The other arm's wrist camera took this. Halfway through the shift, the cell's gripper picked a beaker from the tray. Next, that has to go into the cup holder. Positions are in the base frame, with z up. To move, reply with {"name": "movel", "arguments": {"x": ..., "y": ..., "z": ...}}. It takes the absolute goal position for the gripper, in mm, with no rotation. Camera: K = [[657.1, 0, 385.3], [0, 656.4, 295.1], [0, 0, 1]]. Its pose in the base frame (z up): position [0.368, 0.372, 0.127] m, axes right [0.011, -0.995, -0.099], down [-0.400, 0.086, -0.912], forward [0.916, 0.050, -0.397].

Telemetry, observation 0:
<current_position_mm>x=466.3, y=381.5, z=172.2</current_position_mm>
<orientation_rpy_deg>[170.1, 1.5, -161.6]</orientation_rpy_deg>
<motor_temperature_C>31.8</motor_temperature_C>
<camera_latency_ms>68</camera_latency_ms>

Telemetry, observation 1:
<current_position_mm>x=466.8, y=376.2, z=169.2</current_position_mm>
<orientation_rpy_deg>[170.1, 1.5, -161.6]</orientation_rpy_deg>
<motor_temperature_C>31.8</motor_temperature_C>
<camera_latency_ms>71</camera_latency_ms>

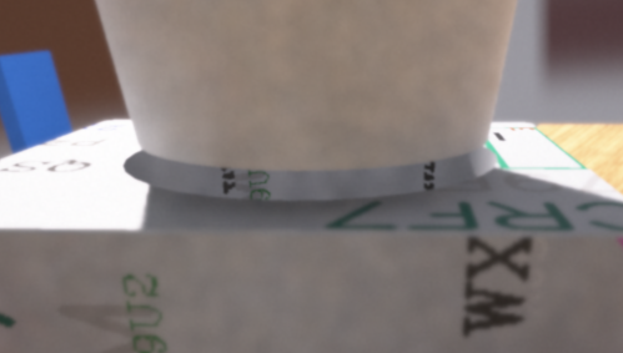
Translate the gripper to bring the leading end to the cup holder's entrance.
{"name": "movel", "arguments": {"x": 479.2, "y": 378.6, "z": 164.0}}

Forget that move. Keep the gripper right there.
{"name": "movel", "arguments": {"x": 466.8, "y": 376.2, "z": 169.2}}
